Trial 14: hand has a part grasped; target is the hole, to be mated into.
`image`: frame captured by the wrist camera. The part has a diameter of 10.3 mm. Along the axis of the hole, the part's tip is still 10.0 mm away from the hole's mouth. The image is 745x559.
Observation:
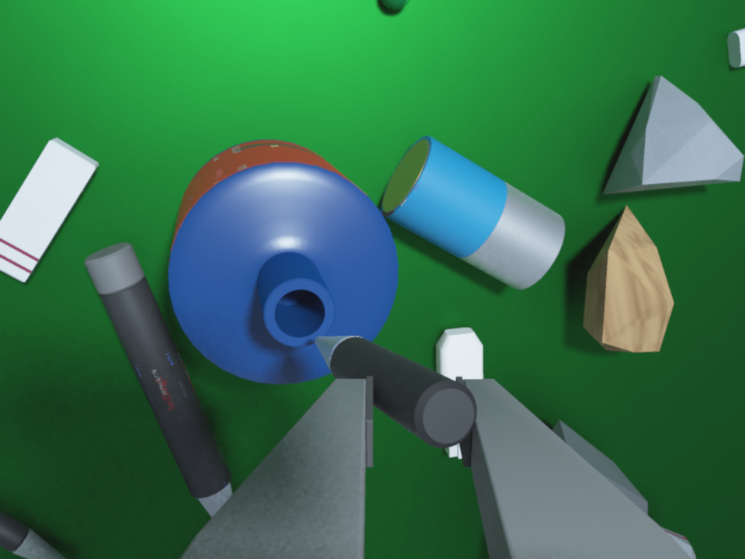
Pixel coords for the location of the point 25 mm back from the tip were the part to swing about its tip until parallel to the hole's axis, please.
[335, 381]
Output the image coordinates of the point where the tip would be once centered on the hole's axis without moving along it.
[304, 326]
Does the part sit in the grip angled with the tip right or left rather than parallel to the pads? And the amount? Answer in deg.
19 degrees left
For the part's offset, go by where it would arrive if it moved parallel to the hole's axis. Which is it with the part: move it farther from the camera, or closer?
Move it closer to the camera, 4.8 mm.
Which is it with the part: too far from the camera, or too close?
Too far from the camera, 4.8 mm.
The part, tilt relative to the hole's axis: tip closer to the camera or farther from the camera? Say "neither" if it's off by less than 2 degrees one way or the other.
Farther
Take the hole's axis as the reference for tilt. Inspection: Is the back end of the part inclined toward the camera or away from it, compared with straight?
The back end is inclined 8° toward the camera.
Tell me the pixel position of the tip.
[319, 340]
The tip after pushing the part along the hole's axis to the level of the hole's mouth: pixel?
[313, 327]
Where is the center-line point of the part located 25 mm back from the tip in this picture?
[349, 358]
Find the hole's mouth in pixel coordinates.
[299, 313]
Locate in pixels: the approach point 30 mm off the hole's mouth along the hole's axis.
[315, 357]
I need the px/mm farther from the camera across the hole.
3.8
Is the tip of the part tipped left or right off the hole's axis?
Left
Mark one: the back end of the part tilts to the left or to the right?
right
